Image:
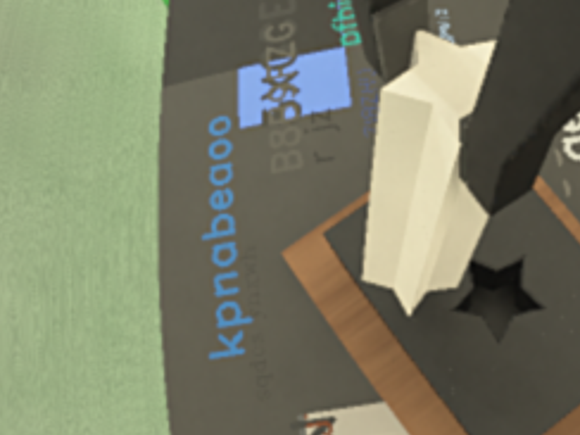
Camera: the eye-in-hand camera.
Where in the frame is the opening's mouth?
(497, 293)
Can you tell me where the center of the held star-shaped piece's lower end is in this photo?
(410, 269)
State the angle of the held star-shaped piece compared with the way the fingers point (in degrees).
12.6
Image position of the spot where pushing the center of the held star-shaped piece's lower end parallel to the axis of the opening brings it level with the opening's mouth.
(415, 288)
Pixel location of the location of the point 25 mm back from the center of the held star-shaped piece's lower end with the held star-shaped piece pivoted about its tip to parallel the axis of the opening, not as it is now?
(404, 246)
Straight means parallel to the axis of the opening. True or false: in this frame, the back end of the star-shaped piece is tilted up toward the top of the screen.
True
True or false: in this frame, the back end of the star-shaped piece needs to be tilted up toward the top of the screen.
False
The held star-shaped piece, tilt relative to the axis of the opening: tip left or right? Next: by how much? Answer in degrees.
9.9° left
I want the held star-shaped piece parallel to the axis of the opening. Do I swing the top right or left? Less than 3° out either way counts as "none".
left
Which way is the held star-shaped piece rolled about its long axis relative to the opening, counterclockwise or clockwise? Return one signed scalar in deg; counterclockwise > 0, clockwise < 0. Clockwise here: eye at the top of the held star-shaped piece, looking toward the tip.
-1.9
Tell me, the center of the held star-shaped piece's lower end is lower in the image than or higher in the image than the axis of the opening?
higher
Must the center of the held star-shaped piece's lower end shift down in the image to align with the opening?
yes
